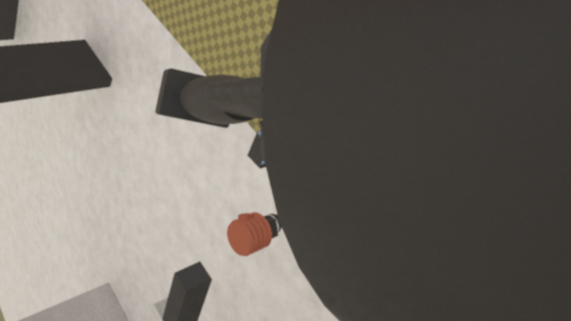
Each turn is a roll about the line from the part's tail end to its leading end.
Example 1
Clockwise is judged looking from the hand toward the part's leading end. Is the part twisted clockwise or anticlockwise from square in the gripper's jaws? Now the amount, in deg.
12° clockwise
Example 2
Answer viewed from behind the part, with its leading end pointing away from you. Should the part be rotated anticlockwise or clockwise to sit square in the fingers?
anticlockwise
